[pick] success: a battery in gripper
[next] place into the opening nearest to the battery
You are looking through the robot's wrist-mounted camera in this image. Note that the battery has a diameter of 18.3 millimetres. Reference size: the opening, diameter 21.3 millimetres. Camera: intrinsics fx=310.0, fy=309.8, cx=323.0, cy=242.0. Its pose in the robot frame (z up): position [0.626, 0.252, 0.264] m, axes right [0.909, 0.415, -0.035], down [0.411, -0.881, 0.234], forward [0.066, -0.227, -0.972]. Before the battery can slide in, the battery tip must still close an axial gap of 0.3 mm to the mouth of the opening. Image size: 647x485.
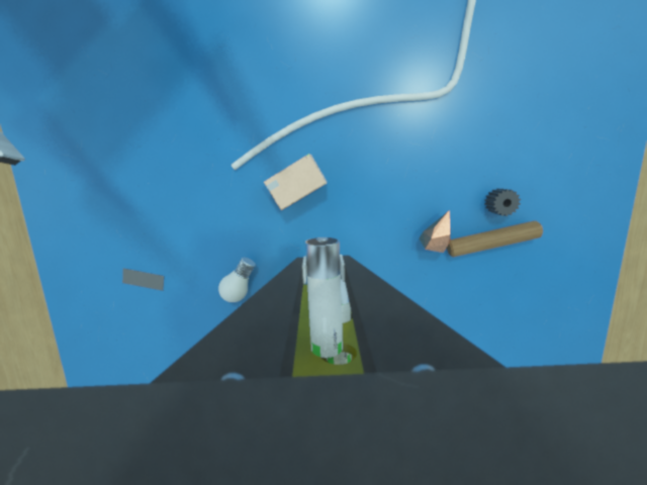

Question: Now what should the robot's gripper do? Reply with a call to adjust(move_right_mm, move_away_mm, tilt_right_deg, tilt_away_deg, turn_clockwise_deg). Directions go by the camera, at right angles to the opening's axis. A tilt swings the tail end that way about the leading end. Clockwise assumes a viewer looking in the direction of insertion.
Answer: adjust(6.4, -4.4, 0, 1, 0)
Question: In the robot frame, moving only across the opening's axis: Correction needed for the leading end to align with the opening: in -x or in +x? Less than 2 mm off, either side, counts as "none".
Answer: +x
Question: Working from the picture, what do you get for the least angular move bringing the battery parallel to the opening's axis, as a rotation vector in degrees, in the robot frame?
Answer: [-1, 0, 0]
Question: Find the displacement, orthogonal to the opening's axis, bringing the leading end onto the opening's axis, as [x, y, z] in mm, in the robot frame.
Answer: [5.8, 3.0, 4.2]
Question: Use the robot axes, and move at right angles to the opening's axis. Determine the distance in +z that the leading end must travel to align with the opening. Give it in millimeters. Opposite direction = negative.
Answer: +4
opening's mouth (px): (338, 353)
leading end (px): (327, 348)
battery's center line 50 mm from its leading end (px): (323, 267)
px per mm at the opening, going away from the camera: 1.0
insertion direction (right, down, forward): [0.04, 0.97, 0.23]
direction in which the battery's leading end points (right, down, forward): [0.04, 0.97, 0.25]
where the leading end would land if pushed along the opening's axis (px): (327, 349)
